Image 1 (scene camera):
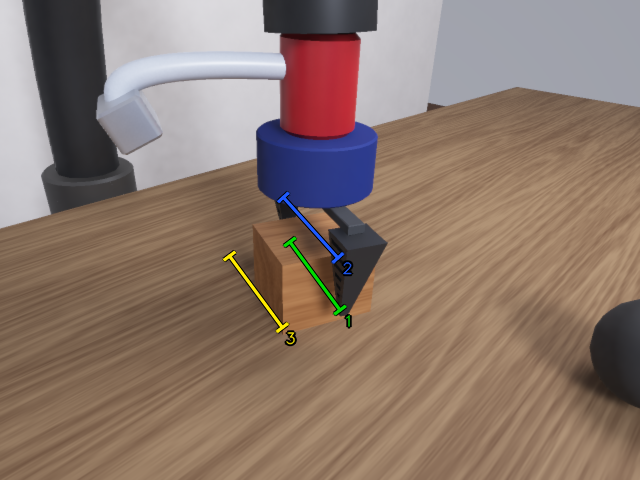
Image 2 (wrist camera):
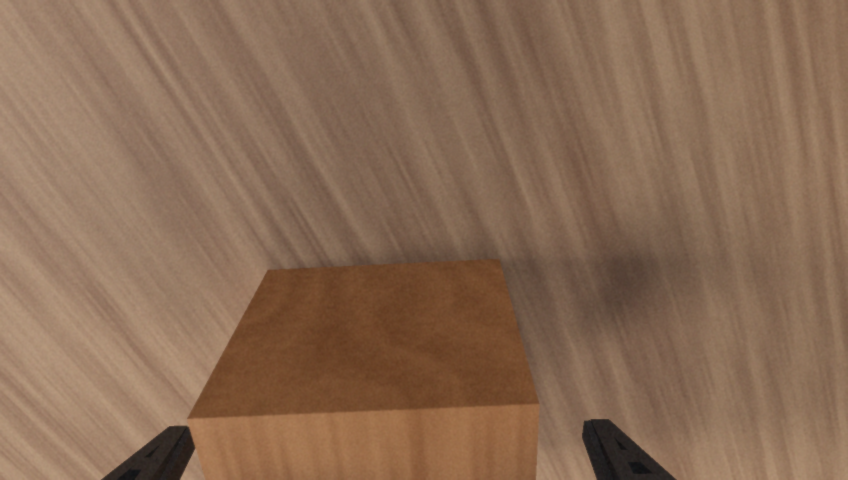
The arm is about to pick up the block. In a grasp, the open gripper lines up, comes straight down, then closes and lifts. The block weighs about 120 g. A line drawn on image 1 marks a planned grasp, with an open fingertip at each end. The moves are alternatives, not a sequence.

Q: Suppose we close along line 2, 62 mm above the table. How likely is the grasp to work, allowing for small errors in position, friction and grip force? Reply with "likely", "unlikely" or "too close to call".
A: unlikely

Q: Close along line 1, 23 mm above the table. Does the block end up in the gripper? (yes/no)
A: yes
